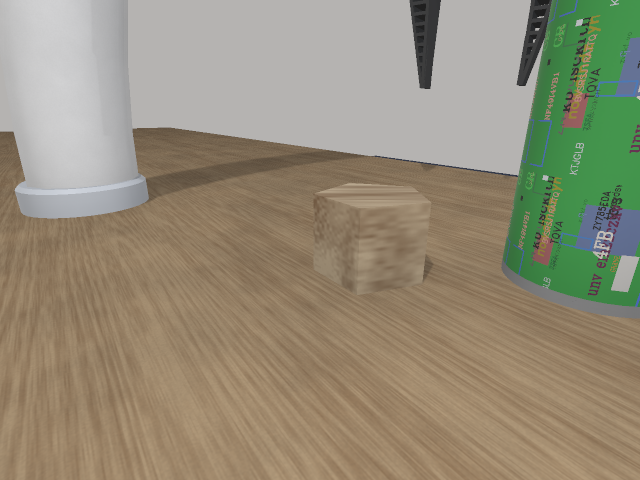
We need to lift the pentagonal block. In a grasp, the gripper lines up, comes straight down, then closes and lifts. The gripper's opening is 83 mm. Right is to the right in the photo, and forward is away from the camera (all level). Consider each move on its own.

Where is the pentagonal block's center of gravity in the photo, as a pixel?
(370, 233)

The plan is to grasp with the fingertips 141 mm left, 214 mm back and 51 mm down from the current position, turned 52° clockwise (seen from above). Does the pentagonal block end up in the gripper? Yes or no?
No

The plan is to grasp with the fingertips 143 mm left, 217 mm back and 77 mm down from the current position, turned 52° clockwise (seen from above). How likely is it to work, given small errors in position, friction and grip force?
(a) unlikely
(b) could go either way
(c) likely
a

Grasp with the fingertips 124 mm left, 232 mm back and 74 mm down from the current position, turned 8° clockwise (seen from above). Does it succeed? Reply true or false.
true

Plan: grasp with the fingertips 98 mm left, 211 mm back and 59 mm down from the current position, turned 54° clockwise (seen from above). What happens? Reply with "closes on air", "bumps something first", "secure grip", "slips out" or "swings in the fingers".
secure grip

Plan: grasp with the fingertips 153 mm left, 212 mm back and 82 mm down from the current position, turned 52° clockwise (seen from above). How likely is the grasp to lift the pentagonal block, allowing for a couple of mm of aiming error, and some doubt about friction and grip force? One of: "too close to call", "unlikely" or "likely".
unlikely
